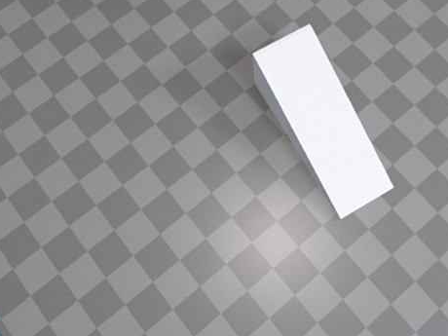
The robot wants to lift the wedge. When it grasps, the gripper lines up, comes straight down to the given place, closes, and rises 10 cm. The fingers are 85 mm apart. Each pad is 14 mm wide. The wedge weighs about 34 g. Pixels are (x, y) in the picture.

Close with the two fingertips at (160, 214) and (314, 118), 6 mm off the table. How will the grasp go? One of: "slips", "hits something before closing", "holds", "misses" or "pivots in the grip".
hits something before closing
